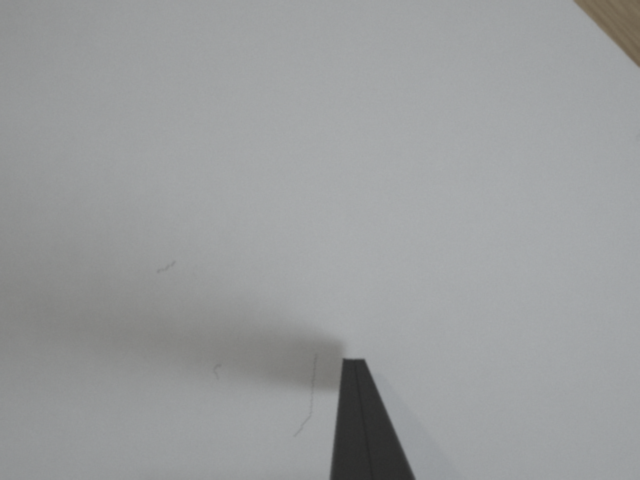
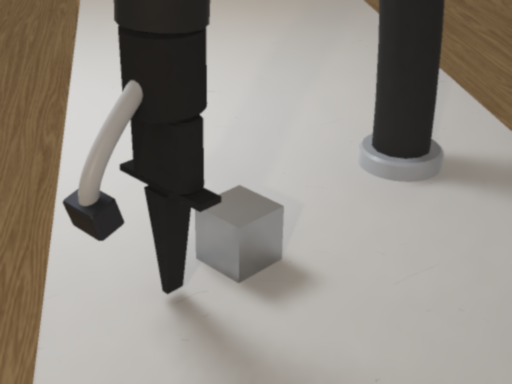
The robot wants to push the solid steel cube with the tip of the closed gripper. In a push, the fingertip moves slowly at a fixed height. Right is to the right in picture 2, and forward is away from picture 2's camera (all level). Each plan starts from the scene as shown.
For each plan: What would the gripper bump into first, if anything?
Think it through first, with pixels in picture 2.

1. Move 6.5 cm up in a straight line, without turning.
Path of the gripper's tip: [172, 289] to [170, 219]
Height above the table: 0.5 cm to 7.0 cm
Nothing is in the way.
Answer: Nothing

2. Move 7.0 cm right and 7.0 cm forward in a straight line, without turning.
Path of the gripper's tip: [172, 289] to [260, 244]
Height above the table: 0.5 cm to 0.5 cm
After 3.8 cm, a finger hits the solid steel cube at [224, 220].
Answer: The solid steel cube
